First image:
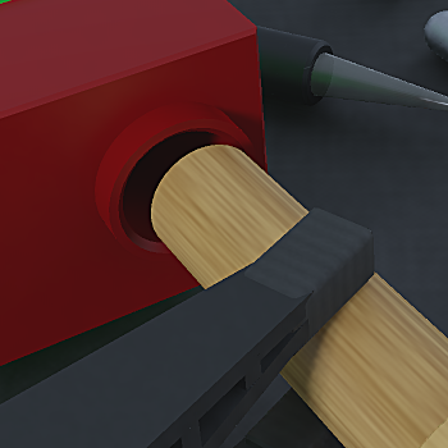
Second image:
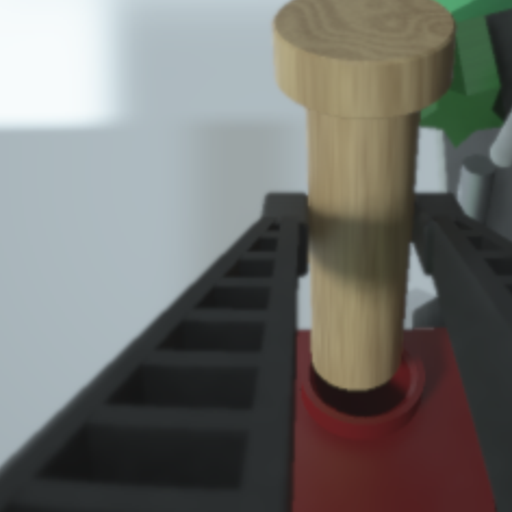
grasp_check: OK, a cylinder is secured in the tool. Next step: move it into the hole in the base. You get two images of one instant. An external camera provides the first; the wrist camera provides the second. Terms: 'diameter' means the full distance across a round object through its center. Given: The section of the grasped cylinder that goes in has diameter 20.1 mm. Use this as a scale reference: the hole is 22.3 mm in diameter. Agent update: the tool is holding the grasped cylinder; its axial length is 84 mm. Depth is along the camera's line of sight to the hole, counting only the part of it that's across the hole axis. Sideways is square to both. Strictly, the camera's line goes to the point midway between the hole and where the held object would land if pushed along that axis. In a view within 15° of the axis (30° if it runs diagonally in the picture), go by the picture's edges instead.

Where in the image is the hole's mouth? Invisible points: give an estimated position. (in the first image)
(185, 191)
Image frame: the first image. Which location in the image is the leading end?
(199, 192)
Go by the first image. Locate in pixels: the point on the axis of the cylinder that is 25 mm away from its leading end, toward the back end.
(276, 271)
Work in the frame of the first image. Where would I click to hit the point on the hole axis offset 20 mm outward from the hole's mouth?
(240, 256)
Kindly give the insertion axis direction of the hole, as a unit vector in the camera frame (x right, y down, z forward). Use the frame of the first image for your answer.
[-0.46, -0.46, 0.76]
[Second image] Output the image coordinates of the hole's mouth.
(363, 373)
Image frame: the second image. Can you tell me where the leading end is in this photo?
(356, 360)
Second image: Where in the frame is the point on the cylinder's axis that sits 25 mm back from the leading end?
(359, 281)
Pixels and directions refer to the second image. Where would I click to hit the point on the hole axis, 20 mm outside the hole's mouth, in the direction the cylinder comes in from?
(368, 316)
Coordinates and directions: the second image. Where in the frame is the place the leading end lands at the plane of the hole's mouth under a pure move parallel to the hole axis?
(355, 369)
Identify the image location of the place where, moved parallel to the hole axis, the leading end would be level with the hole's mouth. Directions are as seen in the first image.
(190, 182)
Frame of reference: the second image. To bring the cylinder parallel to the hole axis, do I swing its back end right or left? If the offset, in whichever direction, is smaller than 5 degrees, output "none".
none
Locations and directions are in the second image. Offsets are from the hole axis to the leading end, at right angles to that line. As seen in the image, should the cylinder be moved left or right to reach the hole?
Right
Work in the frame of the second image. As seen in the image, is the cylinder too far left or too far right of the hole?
Too far left
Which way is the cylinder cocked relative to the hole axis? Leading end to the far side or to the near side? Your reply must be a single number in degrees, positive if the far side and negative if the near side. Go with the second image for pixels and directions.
-2
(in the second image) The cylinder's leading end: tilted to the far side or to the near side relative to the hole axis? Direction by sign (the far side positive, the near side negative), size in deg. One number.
-2
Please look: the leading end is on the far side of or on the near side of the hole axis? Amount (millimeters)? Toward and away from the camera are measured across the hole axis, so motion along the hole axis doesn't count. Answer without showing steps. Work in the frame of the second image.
0.8 mm to the far side
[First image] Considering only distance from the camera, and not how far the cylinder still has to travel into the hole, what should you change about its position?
Move it farther from the camera
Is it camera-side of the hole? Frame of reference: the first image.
Yes.
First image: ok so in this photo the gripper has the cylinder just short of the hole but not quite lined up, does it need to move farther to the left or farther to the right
farther to the left
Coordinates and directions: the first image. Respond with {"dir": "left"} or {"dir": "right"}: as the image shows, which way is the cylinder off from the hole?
{"dir": "right"}
